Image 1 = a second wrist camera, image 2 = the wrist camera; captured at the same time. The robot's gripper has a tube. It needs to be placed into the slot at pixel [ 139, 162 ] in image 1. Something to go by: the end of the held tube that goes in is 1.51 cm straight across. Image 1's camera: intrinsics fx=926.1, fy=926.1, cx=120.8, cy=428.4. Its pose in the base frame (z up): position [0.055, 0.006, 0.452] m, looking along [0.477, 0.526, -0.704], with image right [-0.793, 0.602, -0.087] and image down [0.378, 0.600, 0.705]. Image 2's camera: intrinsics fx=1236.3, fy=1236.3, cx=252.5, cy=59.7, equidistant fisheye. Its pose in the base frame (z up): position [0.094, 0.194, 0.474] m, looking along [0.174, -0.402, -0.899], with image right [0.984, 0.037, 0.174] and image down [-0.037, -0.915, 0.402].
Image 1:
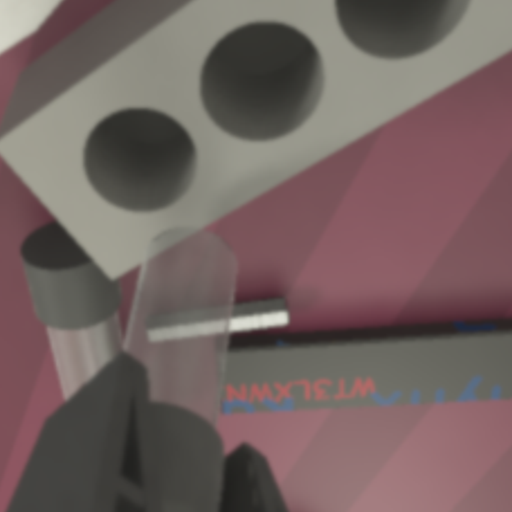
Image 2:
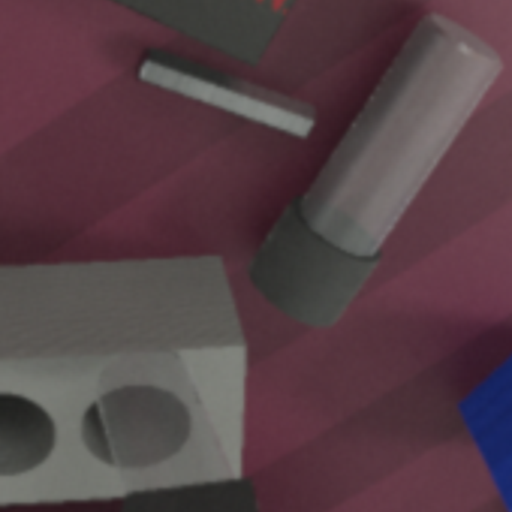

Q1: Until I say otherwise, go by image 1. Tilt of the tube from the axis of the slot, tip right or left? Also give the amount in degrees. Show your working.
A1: Tip at (190,261)
30 mm back along its center line: (166,396)
If it were straight, that would be at (183,385)
The difference has a component of 15.1 px left
At about 7.15 px/mm, that's 15.1 / 7.15 = 2.1 mm
Its rear end leans asin(2.1 / 30) = 4° that way, so its tip points right
Final answer: right, 4 degrees

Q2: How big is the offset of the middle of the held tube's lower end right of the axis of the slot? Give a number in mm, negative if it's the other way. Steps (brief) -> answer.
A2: Tip at (190,261), slot at (139,162)
Gap along the axis ≈ 7.9 mm
Pushed straight in, it lands at (192,233)
Its miss has a component of 59.3 px right
Scale that way ≈ 6.13 px/mm
Offset = 59.3 / 6.13 = 9.7 mm
Final answer: 9.7

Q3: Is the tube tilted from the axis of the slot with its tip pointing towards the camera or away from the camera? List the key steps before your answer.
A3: If it were straight, the tube would be seen about 35° from end-on
It's seen about 39° from end-on
Its rear end leans 39 - 35 = 4° away from the camera, so its tip points towards the camera
Final answer: towards

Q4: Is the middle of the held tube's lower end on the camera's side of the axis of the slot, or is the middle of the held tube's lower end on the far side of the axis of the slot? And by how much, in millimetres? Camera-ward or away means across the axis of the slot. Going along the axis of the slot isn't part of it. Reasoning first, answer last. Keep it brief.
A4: Image 1: tip at (190,261), slot at (139,162)
Image 2: tip at (143,383), slot at (136,427)
Let g be the gap along the axis, d the offset away from image 1's camera, and s the offset to the right in image 1
s ≈ 9.7 mm
In image 1 it looks 14.1 mm out along the axis: 0.49 g + 0.87 d - 0.06 s = 14.1
In image 2 it looks -6.5 mm out along the axis: 0.66 g - 0.53 d - 0.54 s = -6.5
Solving: g = 8.0 mm, d = 12.4 mm
Final answer: far side, 12.4 mm
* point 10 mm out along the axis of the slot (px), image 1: (135,195)
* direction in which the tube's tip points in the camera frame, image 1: [0.16, -0.75, 0.64]
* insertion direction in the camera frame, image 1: [0.09, -0.70, 0.70]
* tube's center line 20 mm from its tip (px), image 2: (173,468)
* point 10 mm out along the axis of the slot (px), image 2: (142,468)
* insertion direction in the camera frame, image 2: [-0.17, -0.40, 0.90]
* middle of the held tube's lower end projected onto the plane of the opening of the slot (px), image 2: (138,352)

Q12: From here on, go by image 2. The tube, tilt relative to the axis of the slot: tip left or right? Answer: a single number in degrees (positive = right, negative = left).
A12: -6

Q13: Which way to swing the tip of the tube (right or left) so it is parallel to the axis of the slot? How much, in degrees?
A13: right, 6 degrees
